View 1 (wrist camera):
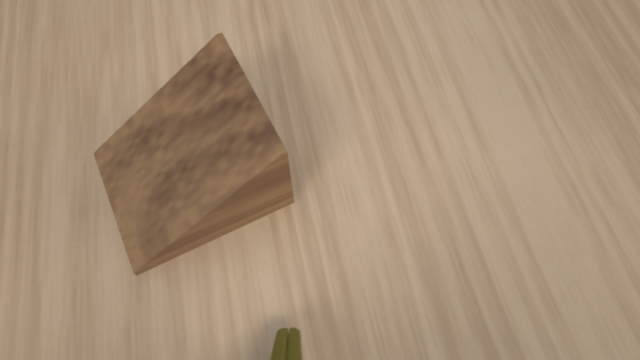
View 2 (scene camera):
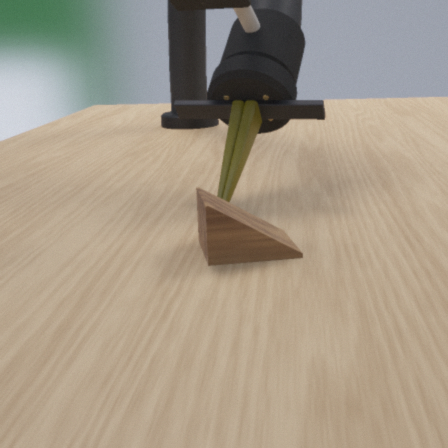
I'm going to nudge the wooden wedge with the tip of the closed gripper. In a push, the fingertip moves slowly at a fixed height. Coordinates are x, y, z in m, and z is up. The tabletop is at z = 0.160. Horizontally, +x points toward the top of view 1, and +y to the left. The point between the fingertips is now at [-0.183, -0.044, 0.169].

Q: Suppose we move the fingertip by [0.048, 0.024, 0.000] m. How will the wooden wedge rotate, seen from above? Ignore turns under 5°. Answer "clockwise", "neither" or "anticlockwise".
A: neither

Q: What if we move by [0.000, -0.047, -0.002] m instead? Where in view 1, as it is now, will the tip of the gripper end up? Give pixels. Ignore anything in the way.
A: [440, 335]
